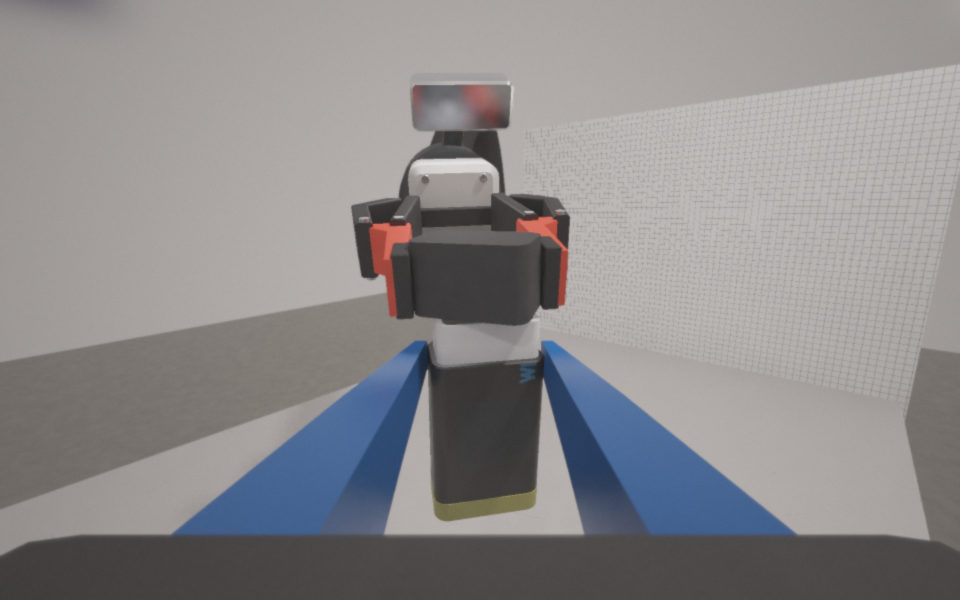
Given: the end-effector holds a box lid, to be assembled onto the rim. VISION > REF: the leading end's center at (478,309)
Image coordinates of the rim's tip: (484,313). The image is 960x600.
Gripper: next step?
Swing the box lid's back end 2° to the right, pivoting on its leading end. Twist it 30° anticlockwise, as seen from its back end. Move the box lid 2.6 mm to the right and 3.3 mm further from the camera. Then push it straight on.

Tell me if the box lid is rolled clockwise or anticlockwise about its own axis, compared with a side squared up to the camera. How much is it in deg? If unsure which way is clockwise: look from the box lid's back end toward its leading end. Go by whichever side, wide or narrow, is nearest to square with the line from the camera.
20° clockwise

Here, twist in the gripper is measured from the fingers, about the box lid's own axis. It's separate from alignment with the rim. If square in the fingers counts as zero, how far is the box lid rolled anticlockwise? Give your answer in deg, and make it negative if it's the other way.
-26

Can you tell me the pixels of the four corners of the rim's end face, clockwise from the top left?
(431,307), (525,302), (542,320), (436,327)

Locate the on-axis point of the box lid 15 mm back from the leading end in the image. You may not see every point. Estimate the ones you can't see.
(476,270)

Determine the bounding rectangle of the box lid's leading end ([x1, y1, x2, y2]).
[408, 294, 542, 327]

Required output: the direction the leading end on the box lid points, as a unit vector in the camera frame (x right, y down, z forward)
[0.03, 0.95, 0.31]

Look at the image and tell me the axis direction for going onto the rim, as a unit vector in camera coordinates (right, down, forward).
[-0.01, 0.95, 0.30]

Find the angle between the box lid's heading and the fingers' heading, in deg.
85

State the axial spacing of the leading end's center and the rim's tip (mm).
3.0

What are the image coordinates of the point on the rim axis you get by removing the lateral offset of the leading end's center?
(484,306)

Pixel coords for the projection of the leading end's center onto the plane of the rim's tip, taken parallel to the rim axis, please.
(477,316)
